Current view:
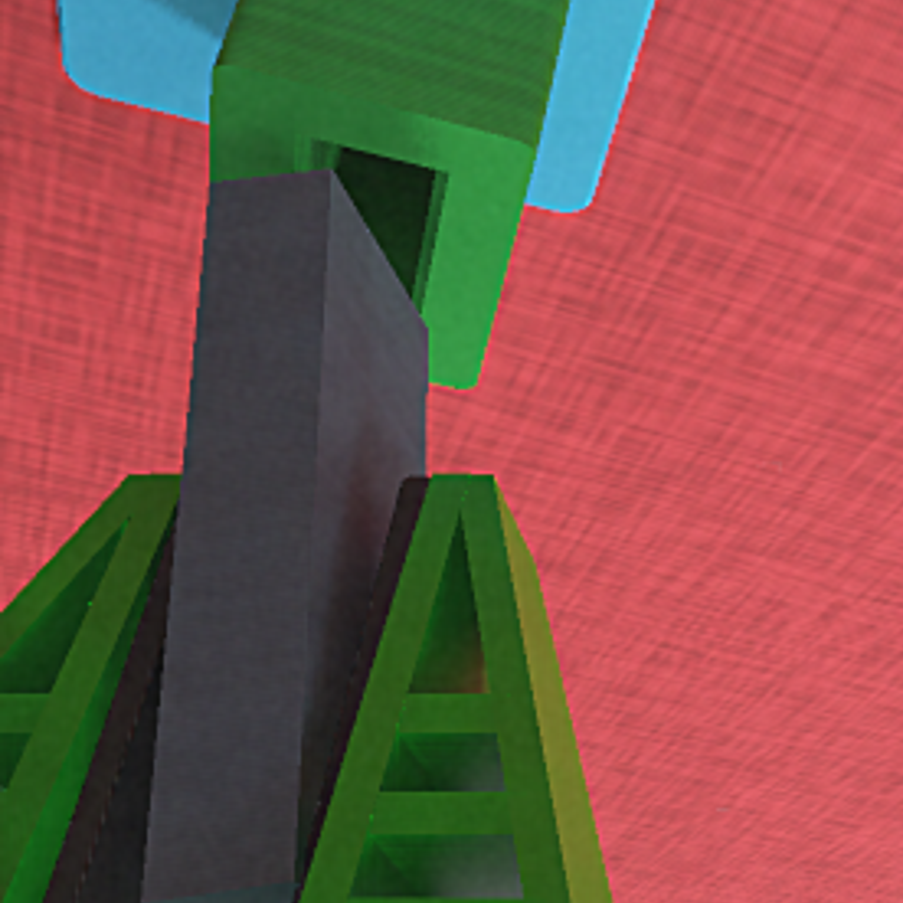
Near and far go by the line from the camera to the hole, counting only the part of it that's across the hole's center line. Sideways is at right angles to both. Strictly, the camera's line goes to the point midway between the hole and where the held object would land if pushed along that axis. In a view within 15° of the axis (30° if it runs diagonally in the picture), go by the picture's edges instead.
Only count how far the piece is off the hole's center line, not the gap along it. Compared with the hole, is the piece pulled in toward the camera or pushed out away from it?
Pulled in

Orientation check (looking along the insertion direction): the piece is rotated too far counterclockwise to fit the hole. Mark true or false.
True

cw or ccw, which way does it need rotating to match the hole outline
cw

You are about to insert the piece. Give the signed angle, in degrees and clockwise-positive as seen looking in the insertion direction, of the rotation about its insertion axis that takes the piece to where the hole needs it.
+23°

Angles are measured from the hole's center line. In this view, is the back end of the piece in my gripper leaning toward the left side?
No

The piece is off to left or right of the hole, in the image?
Left

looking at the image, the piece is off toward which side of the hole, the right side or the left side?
the left side
